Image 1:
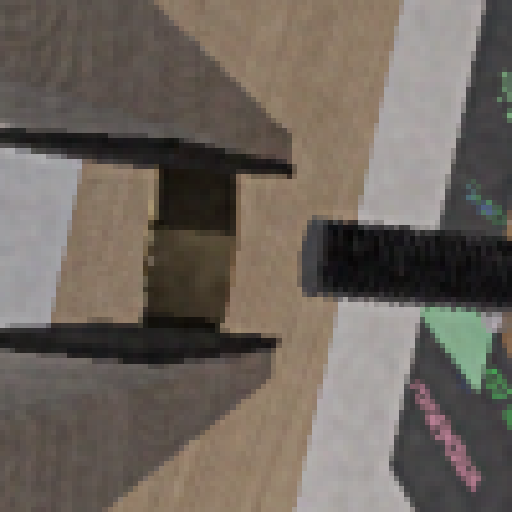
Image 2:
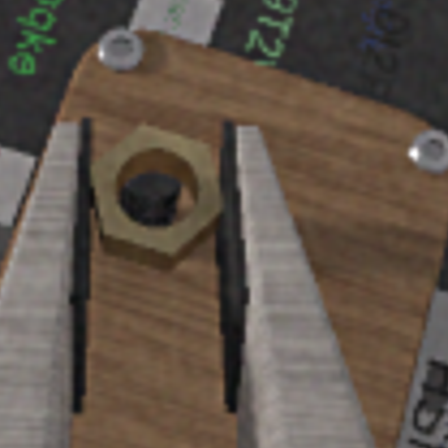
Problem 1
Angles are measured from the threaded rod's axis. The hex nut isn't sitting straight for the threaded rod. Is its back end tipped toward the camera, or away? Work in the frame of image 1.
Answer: Away
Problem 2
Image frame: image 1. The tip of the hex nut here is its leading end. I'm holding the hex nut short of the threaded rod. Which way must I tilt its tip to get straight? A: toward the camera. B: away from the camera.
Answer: B
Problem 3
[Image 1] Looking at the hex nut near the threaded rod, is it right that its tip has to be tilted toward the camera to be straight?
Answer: No
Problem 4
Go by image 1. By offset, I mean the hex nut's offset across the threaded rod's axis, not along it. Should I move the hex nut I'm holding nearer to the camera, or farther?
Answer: I should move it farther.
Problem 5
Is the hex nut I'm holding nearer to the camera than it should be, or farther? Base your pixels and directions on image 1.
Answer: It's nearer than it should be.
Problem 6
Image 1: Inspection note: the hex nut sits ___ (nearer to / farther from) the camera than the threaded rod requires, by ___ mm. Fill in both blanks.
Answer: Nearer to, 7.5 mm
